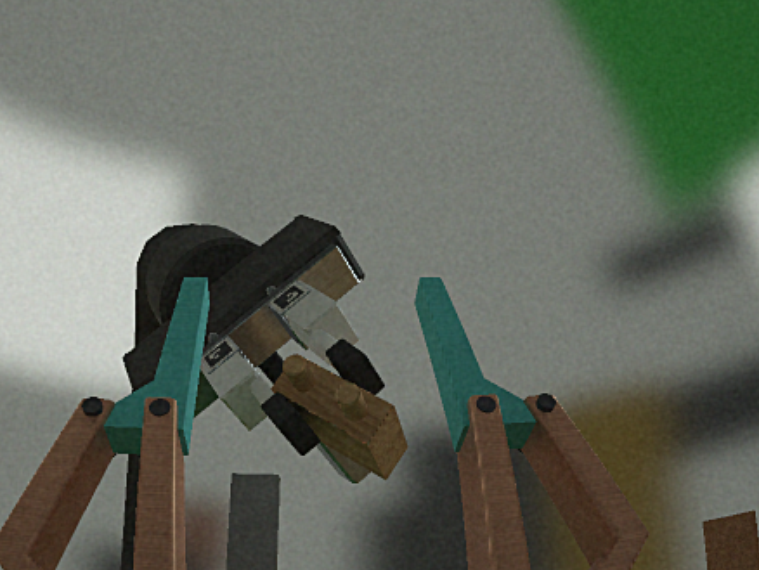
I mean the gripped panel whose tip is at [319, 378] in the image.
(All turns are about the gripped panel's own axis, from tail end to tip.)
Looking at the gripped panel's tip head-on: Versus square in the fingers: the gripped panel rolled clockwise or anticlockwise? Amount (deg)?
16° anticlockwise

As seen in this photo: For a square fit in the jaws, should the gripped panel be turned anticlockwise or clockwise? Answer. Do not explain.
Clockwise
